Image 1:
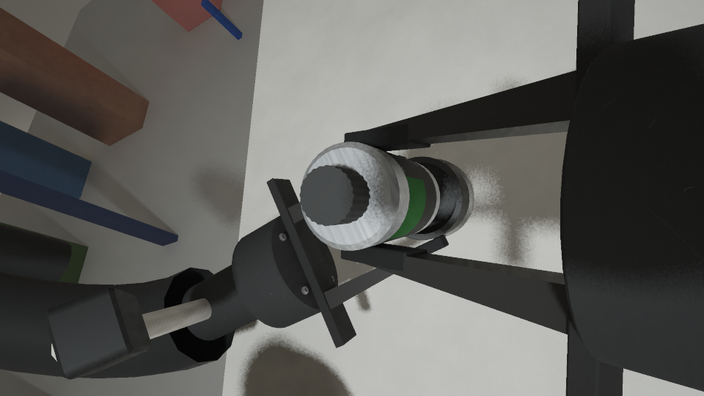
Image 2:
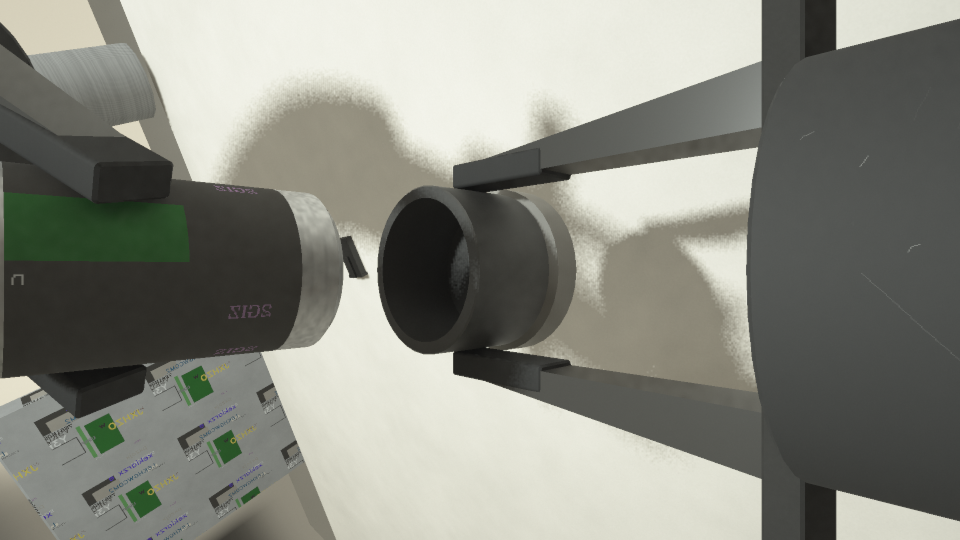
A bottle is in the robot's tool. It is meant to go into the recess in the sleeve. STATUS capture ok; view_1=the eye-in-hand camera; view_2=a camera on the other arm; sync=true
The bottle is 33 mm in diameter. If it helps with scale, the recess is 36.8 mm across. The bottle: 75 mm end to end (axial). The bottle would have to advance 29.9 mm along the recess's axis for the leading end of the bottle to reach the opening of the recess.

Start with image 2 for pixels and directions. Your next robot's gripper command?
It's lined up and straight, so slide it straight in.
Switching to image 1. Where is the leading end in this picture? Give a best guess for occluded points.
(403, 197)
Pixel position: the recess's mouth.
(420, 198)
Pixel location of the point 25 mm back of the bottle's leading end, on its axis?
(385, 197)
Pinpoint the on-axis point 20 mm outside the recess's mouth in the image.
(409, 197)
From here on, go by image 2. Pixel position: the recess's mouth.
(421, 269)
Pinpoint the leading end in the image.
(310, 269)
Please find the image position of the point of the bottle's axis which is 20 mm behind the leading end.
(212, 269)
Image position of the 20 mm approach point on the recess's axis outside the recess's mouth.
(351, 269)
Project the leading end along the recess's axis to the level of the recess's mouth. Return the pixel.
(421, 269)
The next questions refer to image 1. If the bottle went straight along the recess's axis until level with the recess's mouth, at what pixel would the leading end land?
(420, 198)
